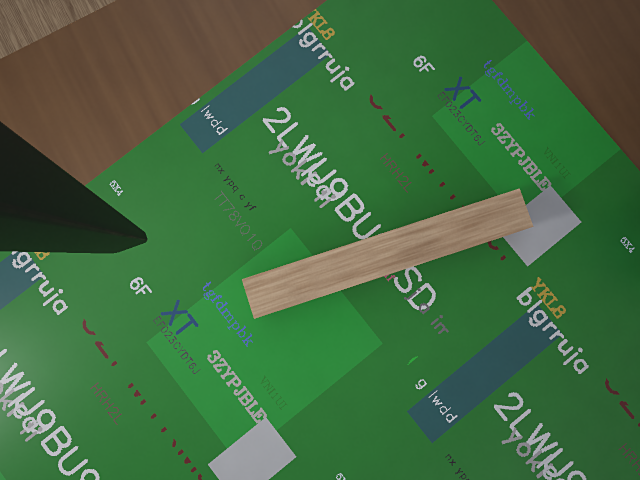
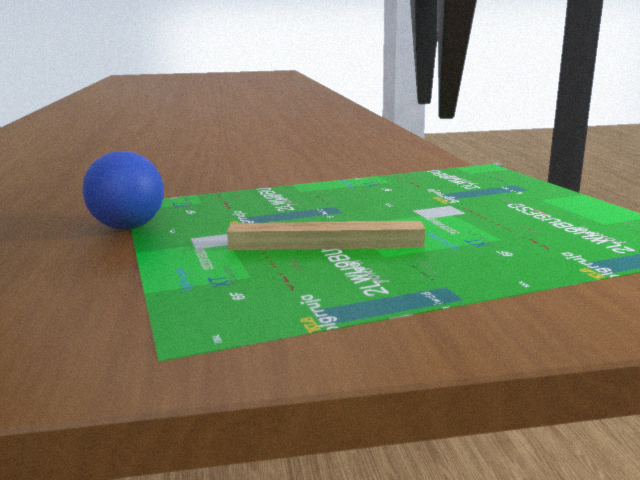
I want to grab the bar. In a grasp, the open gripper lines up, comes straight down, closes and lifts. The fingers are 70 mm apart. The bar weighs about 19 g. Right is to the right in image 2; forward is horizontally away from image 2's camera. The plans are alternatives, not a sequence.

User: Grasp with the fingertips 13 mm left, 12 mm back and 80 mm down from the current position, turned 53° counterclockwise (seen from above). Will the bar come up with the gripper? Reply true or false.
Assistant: false

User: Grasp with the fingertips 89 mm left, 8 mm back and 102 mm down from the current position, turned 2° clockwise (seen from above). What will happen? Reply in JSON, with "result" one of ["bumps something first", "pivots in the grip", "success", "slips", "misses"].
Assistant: {"result": "bumps something first"}

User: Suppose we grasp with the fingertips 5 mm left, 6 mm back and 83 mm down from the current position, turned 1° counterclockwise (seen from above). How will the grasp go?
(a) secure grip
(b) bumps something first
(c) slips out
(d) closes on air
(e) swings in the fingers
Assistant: a

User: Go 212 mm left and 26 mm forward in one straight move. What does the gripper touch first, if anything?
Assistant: Nothing

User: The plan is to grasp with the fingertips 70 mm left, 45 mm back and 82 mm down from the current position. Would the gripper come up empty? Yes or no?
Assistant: Yes

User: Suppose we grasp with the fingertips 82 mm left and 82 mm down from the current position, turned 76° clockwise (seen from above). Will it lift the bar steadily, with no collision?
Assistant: No.
